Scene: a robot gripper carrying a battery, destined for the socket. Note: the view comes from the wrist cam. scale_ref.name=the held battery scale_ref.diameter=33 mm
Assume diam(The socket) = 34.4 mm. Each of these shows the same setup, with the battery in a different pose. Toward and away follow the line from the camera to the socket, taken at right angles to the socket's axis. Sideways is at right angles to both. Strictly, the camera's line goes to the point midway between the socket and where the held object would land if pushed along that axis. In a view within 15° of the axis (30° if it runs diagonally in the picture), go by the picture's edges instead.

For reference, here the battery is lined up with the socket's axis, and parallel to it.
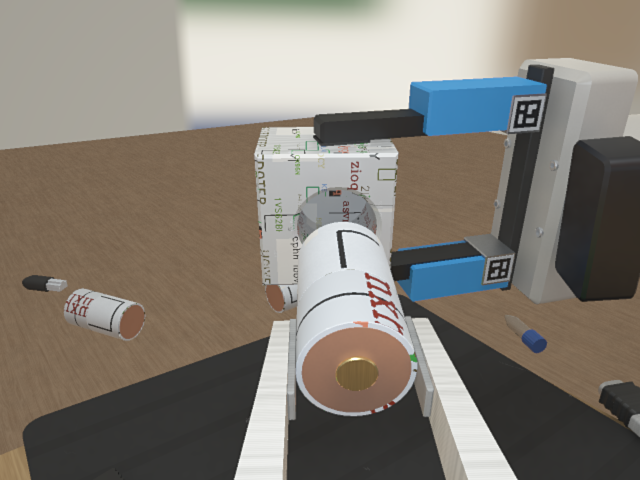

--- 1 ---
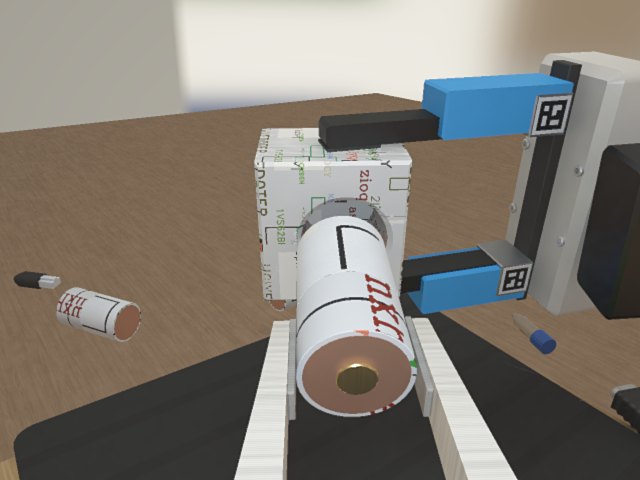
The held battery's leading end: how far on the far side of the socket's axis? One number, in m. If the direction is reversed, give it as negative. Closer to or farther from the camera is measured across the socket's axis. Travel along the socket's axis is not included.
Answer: -0.0010
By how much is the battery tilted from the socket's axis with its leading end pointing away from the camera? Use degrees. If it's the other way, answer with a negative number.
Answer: -3
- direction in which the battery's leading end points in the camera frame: [-0.03, -0.52, 0.85]

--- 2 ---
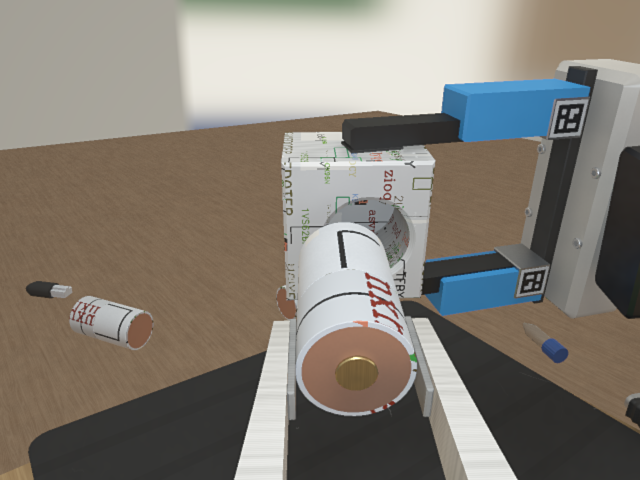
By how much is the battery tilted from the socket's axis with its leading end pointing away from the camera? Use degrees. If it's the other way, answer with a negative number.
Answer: 0
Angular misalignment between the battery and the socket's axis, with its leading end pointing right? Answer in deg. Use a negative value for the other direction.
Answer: 0
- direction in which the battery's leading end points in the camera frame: [-0.02, -0.45, 0.89]

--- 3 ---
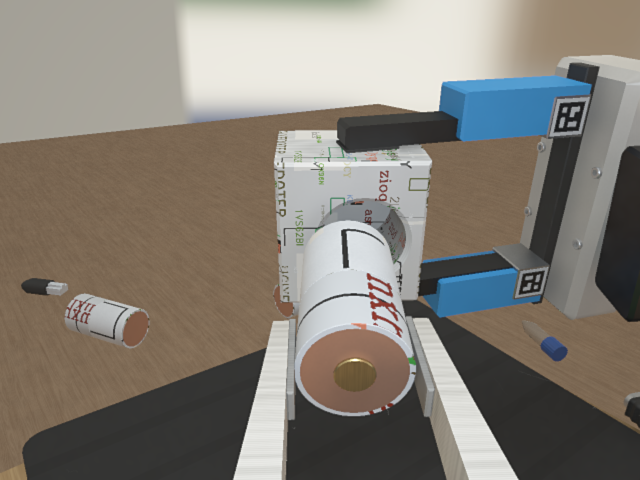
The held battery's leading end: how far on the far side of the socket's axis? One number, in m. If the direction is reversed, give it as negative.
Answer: 0.0006
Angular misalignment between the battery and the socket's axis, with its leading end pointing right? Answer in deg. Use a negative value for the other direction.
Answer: 2
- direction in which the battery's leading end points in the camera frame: [0.01, -0.47, 0.88]

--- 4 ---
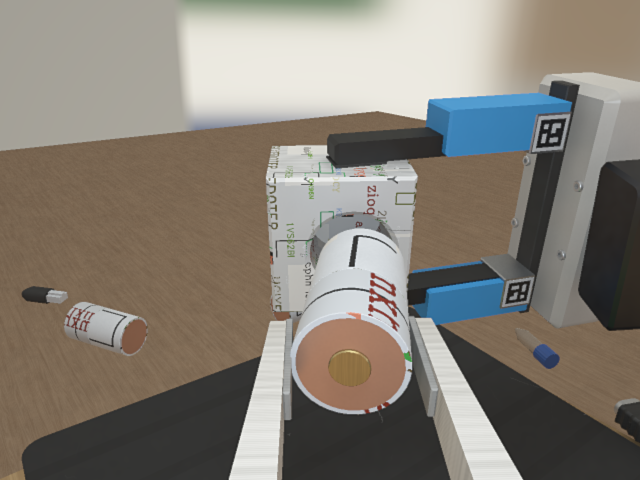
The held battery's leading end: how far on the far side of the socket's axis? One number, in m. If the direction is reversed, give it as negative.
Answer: -0.0012
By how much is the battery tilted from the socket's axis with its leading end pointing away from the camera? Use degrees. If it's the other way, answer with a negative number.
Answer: 6
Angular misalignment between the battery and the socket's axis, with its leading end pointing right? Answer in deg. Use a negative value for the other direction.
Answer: 8
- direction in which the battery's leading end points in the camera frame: [0.12, -0.38, 0.92]

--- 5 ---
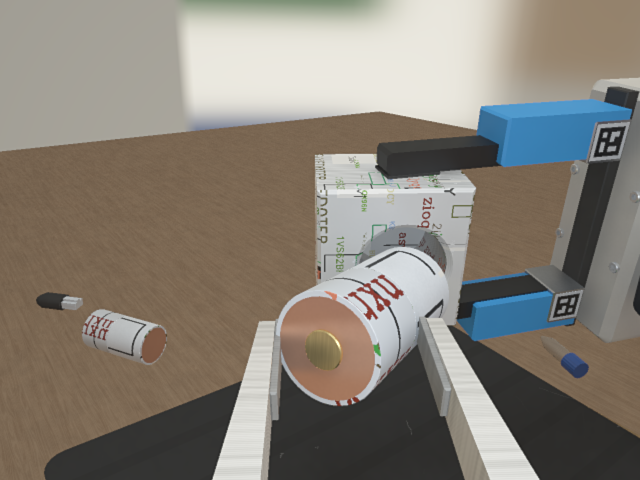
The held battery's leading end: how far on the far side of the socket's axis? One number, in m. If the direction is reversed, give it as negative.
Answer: 0.0030
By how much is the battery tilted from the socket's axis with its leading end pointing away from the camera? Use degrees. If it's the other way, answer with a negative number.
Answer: 25
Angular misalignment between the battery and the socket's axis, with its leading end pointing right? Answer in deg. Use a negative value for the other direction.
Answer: 25
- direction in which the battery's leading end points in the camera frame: [0.51, -0.18, 0.84]

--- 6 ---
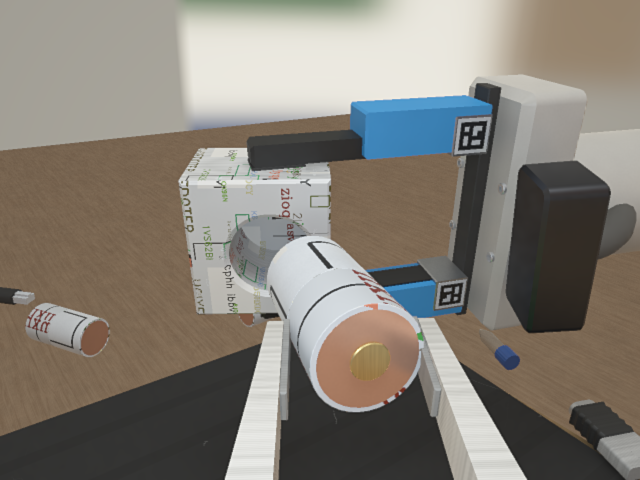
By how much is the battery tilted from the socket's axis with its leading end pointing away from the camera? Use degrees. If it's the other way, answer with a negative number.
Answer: 10
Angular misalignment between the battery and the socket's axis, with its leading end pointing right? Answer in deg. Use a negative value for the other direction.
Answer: -14
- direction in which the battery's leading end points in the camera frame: [-0.28, -0.30, 0.91]

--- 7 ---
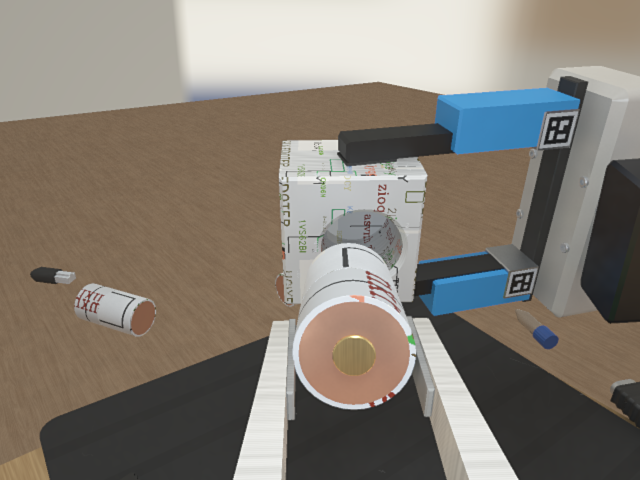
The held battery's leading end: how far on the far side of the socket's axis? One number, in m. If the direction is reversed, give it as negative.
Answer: 0.0017
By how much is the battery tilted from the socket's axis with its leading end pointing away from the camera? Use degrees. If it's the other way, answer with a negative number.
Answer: 18
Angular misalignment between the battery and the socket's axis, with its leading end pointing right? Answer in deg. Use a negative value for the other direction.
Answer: 0
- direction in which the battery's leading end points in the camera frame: [0.03, -0.22, 0.98]
